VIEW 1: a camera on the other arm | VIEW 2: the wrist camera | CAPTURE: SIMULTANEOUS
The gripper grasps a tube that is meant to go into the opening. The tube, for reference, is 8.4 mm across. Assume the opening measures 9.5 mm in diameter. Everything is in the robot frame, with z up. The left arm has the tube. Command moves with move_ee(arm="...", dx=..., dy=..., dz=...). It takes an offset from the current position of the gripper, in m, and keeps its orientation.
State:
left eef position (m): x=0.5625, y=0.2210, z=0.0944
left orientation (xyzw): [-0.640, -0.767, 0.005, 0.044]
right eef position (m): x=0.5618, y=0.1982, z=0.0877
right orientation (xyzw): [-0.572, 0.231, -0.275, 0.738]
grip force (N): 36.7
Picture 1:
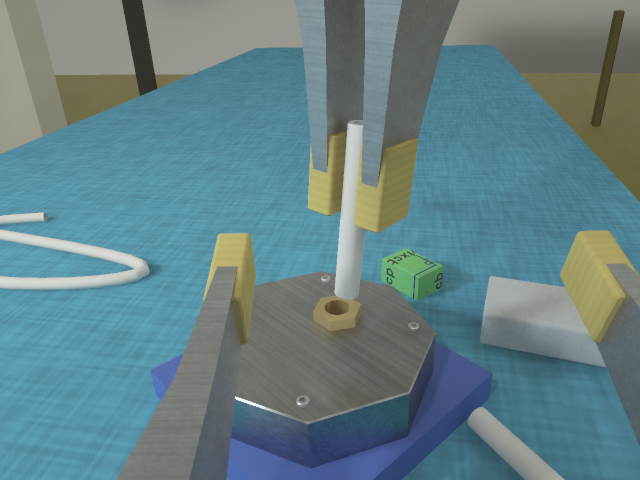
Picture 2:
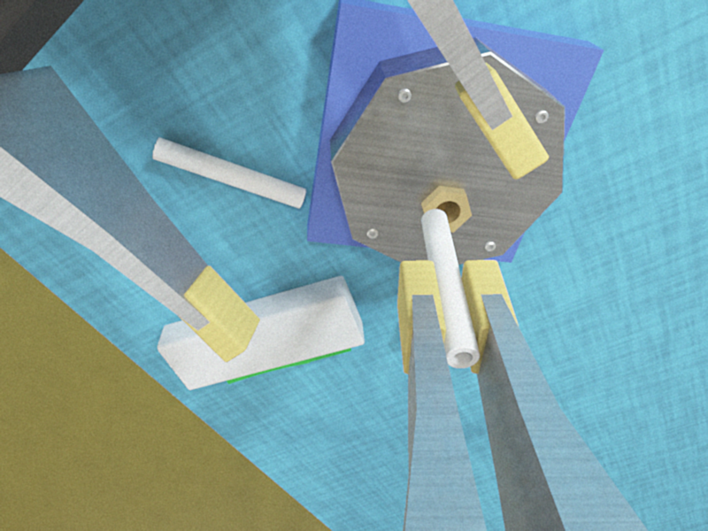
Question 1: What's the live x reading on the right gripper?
0.5618 m

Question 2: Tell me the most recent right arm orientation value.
[-0.572, 0.231, -0.275, 0.738]
